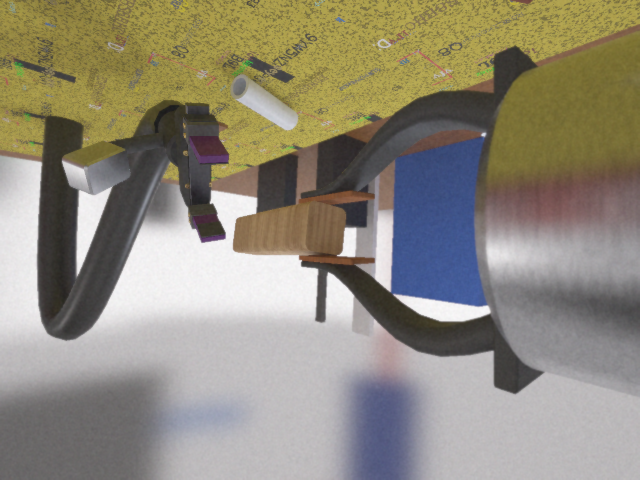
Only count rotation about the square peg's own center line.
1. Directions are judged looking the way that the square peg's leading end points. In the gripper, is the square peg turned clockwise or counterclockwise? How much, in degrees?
9° clockwise

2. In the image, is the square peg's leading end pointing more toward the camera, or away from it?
Away
